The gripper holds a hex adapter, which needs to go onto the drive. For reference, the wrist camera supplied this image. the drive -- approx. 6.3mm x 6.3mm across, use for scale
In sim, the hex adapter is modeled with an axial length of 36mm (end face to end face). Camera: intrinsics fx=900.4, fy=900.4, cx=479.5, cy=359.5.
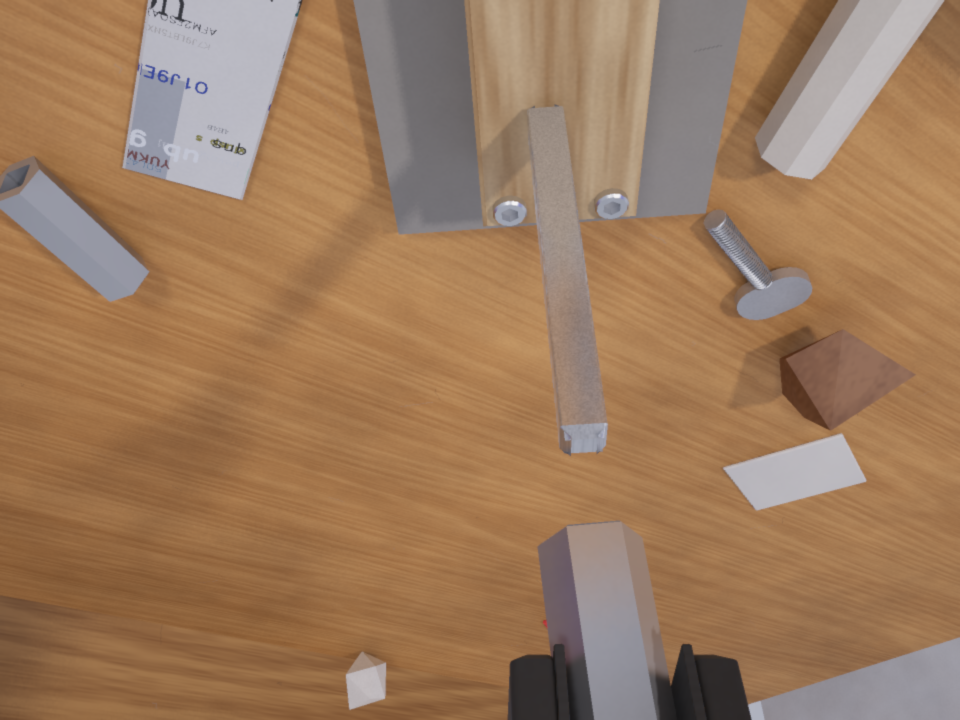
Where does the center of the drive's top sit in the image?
(584, 445)
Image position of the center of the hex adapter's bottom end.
(589, 539)
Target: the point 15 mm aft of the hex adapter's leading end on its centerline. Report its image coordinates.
(608, 656)
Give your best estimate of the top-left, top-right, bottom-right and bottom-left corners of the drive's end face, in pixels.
(565, 437), (604, 434), (602, 454), (564, 456)
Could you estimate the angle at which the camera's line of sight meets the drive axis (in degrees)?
60 degrees
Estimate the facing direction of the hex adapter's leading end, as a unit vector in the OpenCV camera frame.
[-0.08, -0.83, 0.54]
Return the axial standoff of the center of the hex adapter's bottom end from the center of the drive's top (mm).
12 mm
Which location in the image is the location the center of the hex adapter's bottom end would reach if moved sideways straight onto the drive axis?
(593, 525)
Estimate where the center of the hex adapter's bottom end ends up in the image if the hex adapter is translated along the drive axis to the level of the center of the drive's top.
(580, 461)
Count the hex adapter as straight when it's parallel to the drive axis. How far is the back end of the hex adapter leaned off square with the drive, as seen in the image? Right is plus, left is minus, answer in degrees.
2°
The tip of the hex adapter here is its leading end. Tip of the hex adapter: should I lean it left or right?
Right.
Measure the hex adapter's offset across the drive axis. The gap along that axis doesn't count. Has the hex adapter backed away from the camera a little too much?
Yes
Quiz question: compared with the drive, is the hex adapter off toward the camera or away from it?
Away from it
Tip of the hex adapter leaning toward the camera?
Yes
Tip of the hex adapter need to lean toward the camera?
No
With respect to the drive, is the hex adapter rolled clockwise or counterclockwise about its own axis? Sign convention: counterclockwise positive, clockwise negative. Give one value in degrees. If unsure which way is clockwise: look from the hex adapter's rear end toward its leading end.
28
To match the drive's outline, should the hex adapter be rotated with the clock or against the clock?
with
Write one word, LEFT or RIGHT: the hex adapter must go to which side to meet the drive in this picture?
RIGHT
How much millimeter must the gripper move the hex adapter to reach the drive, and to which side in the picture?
1 mm to the right
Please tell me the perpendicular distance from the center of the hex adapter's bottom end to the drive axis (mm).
4 mm
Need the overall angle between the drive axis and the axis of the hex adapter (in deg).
4 degrees
